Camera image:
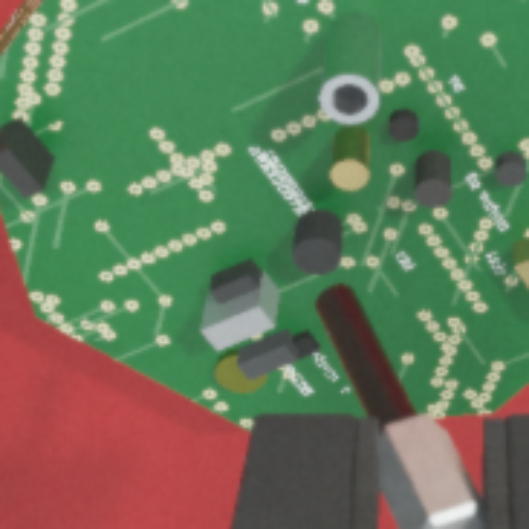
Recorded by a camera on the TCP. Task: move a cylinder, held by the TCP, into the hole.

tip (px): (335, 300)
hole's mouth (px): (349, 99)
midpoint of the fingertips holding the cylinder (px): (430, 450)
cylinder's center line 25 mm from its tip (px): (433, 497)
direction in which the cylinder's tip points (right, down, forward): [-0.37, -0.54, 0.76]
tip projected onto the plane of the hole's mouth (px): (351, 79)

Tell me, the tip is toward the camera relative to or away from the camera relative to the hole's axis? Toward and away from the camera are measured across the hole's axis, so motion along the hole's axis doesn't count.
toward

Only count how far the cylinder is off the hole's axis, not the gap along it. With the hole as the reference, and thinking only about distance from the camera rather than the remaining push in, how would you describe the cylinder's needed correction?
Further from the camera

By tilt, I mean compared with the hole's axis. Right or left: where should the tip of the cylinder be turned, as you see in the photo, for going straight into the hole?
right

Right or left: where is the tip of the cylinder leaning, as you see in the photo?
left
